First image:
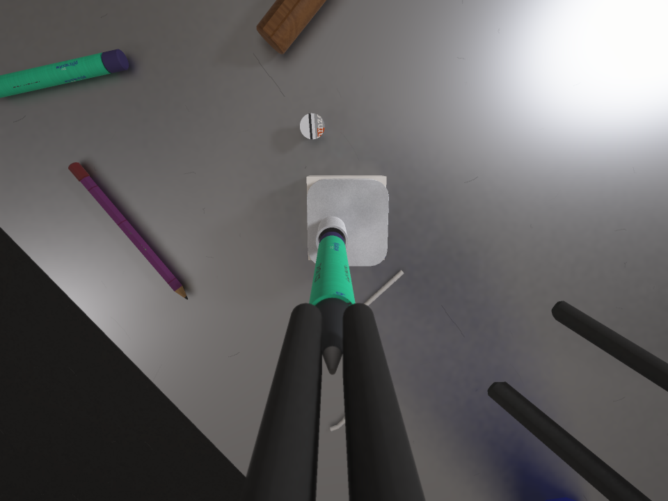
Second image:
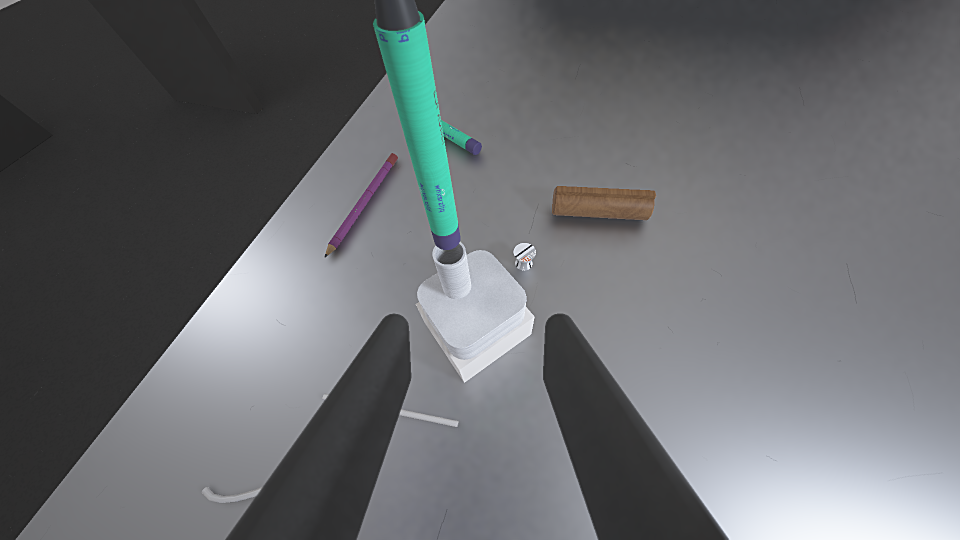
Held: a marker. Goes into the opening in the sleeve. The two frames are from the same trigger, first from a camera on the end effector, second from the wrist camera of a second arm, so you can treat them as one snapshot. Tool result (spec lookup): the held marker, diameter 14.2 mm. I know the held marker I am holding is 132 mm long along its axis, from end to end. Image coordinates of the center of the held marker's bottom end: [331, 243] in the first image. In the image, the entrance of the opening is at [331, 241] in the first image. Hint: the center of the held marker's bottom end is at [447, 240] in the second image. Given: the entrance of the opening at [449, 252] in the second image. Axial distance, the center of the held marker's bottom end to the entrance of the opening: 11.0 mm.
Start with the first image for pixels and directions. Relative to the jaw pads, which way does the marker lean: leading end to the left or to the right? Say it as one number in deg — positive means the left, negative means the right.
0.1
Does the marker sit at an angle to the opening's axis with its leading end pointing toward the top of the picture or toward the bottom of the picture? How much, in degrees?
Down, 0.3°
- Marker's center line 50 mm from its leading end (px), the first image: [332, 267]
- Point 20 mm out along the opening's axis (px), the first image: [331, 248]
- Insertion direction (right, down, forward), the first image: [0.00, -0.22, 0.98]
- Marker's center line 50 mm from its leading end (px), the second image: [431, 168]
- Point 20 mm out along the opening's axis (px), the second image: [443, 230]
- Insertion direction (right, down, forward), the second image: [0.06, 0.53, 0.85]
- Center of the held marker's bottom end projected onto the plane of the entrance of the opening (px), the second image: [450, 251]
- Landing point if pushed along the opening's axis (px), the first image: [331, 240]
